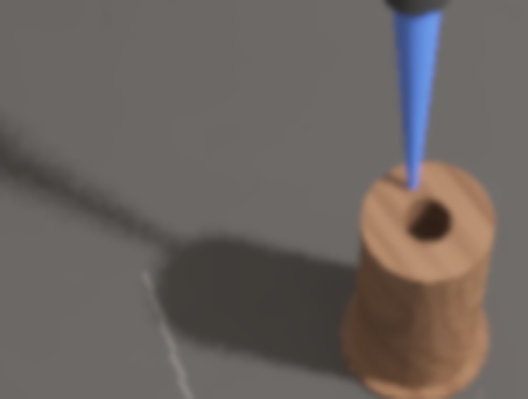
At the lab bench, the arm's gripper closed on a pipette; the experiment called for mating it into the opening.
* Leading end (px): (412, 185)
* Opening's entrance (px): (428, 220)
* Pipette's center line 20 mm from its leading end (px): (414, 95)
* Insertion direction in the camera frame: [0.04, 0.45, 0.89]
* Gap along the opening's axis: 0.9 mm
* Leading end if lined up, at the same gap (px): (428, 218)
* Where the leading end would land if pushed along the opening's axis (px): (411, 188)

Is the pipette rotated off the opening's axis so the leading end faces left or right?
Right

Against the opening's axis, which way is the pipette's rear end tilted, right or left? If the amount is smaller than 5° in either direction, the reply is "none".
none

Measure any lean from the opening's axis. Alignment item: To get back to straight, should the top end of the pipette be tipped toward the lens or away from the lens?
The top end should be tipped 13° toward the lens.

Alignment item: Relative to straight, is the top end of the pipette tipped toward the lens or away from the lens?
The top end is tipped 13° away from the lens.

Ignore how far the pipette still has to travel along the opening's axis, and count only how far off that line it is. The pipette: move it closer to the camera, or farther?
Closer

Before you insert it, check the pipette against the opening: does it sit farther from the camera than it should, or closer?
Farther
